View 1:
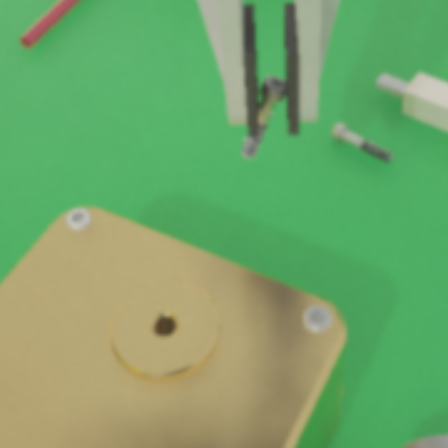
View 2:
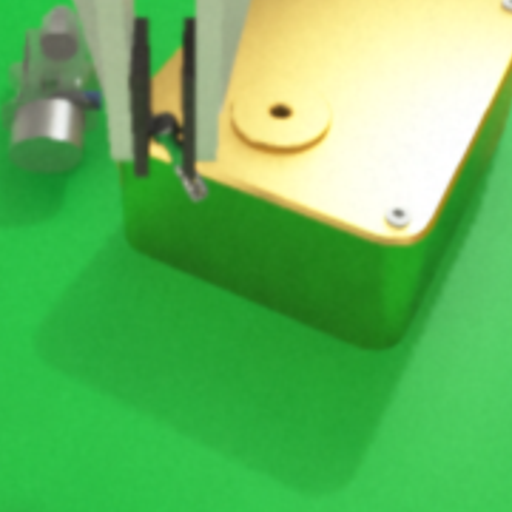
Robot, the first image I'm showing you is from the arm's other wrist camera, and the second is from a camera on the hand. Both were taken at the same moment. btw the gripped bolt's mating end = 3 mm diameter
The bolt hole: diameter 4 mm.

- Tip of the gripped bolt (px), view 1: [248, 153]
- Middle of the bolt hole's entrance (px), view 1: [164, 324]
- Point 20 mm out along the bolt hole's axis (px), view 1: [150, 253]
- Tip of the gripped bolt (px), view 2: [199, 193]
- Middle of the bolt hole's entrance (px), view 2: [281, 111]
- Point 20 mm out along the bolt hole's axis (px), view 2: [287, 24]
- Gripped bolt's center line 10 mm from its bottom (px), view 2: [177, 153]
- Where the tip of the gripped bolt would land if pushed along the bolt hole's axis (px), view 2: [199, 233]
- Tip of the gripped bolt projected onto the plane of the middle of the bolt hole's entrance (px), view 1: [250, 186]
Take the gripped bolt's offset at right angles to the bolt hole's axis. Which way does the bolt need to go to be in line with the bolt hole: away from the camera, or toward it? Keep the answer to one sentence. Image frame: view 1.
It needs to go toward the camera.
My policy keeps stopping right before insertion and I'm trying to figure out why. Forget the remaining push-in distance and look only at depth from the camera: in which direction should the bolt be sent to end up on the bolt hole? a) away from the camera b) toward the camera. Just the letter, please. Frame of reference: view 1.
b
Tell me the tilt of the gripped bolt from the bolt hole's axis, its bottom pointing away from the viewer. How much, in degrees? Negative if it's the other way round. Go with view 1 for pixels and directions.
-2
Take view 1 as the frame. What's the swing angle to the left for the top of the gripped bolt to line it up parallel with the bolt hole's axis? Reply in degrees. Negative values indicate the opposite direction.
19
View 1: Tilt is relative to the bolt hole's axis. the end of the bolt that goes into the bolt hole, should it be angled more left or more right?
right
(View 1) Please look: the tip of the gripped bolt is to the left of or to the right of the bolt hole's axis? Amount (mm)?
18.5 mm right
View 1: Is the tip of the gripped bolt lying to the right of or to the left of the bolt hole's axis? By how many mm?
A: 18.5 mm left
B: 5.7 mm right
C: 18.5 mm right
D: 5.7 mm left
C
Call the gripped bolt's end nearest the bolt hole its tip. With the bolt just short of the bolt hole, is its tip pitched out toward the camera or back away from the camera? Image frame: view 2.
Back away from the camera
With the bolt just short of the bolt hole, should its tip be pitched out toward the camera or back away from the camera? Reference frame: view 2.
Out toward the camera
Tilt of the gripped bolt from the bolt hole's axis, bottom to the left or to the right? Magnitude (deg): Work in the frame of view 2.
19 deg right
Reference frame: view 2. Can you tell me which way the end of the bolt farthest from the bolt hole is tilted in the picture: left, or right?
Left
